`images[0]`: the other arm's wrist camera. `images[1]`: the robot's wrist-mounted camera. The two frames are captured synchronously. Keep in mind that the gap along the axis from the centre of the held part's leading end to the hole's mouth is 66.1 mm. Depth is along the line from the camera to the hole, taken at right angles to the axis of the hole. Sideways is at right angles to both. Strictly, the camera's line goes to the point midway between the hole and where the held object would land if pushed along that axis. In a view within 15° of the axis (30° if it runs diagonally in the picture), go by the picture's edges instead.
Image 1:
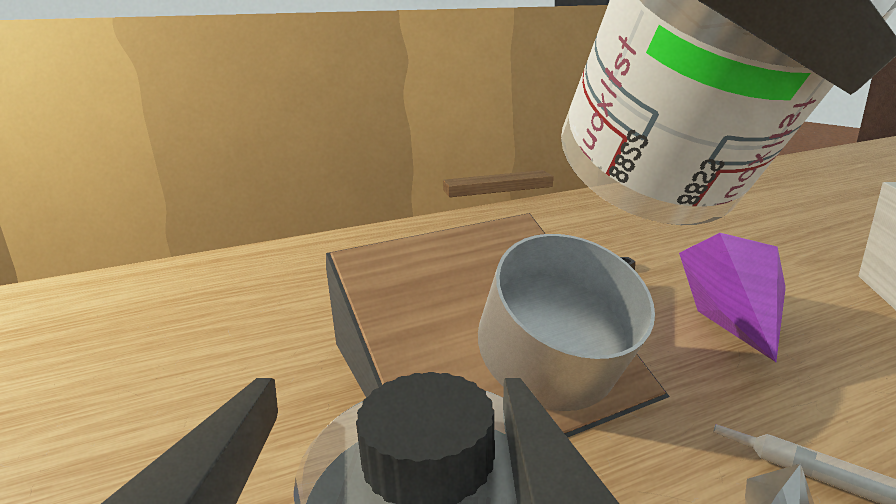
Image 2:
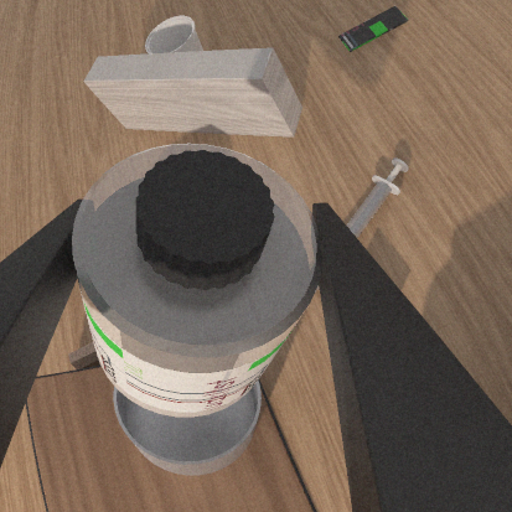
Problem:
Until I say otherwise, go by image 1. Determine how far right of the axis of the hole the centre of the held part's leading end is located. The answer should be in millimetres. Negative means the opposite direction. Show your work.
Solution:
Leading end at [648, 159], hole at [575, 289]
Gap along the axis ≈ 66.1 mm
Pushed straight in, it lands at [581, 293]
Its miss has a component of 6.9 px right
Scale that way ≈ 2.56 px/mm
Offset = 6.9 / 2.56 = 2.7 mm
=> 2.7
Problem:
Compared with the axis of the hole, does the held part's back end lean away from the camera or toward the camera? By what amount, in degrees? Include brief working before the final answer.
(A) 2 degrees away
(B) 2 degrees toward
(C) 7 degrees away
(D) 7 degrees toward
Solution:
If it were straight, the held part would be seen about 61° from end-on
It's seen about 54° from end-on
Its back end leans 61 - 54 = 7° toward the camera, so its leading end points away from the camera
=> D
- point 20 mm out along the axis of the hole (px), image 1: [592, 255]
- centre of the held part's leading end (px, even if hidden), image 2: [181, 335]
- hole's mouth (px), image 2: [186, 395]
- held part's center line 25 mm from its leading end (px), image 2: [187, 306]
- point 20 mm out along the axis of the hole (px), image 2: [184, 381]
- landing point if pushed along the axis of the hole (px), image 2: [191, 391]
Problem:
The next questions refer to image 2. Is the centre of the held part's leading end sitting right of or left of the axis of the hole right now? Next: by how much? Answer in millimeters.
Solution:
2.2 mm right
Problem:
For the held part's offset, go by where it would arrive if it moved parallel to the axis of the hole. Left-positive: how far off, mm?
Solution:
-2.2 mm
